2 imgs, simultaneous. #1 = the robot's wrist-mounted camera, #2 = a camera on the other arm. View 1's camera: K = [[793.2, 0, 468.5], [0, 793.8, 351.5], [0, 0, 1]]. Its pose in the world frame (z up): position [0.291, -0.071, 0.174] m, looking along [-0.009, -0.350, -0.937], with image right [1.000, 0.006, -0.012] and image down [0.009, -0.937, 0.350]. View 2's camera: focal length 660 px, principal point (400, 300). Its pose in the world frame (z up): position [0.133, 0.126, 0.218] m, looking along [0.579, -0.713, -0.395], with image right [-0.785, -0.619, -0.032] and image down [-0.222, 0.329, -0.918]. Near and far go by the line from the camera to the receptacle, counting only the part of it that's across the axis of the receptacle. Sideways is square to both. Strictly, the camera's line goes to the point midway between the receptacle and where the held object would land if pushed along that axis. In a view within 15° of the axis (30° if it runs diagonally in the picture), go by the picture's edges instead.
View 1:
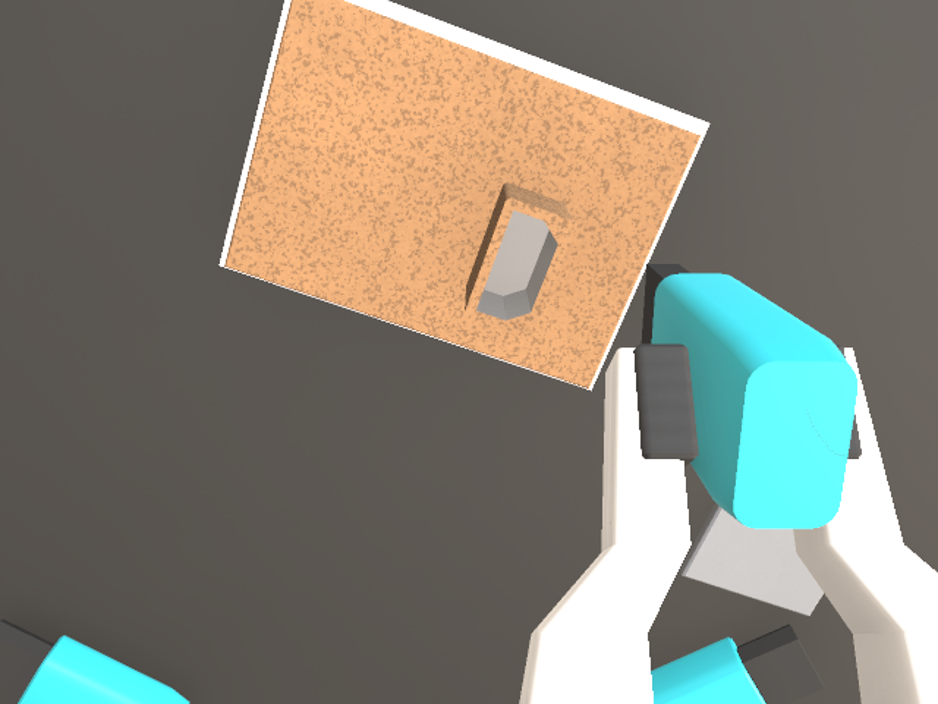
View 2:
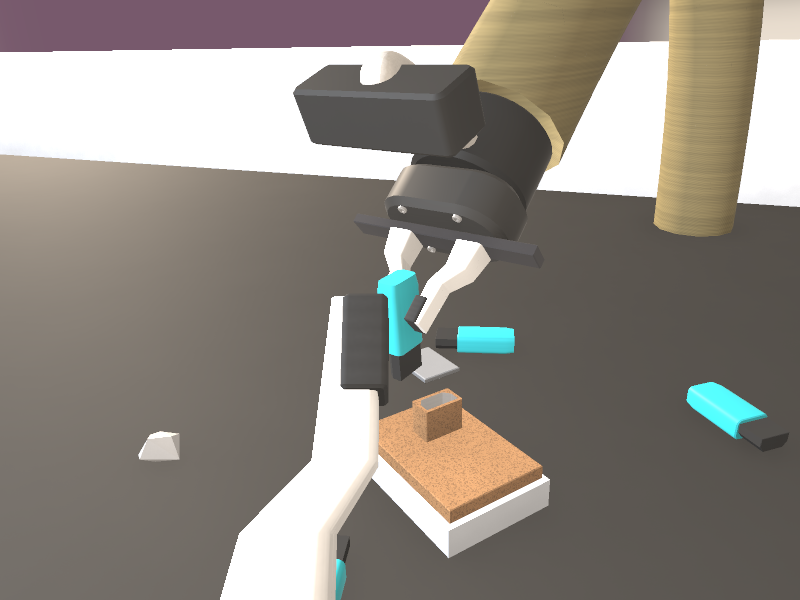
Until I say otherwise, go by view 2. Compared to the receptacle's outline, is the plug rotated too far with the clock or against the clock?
against
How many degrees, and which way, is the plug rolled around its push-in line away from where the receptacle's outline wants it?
19° counterclockwise.
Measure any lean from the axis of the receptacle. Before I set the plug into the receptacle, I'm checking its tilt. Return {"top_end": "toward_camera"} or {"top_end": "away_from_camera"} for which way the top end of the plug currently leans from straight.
{"top_end": "toward_camera"}
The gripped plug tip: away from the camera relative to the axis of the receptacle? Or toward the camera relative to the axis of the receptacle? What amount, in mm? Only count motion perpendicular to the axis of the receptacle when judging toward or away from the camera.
away, 20 mm
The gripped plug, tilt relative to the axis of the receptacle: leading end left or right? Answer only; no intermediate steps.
right
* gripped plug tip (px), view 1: (668, 316)
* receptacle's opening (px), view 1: (519, 270)
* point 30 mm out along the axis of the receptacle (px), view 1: (529, 325)
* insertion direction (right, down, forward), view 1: [0.01, -0.35, 0.94]
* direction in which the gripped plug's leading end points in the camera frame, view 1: [0.00, -0.29, 0.96]
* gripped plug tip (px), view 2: (405, 371)
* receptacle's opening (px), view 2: (437, 400)
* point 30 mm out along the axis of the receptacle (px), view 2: (436, 346)
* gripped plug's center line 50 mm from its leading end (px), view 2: (397, 285)
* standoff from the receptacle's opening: 5 mm
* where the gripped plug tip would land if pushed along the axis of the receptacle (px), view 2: (405, 380)
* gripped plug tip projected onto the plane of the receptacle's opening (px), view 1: (661, 307)
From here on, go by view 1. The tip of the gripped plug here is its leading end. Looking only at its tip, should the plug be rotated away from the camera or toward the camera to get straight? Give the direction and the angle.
Toward the camera, 3°
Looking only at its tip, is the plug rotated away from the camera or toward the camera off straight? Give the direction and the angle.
Away from the camera, 3°
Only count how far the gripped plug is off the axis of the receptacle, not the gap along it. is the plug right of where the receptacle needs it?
yes
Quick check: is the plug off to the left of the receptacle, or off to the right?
It's off to the right.
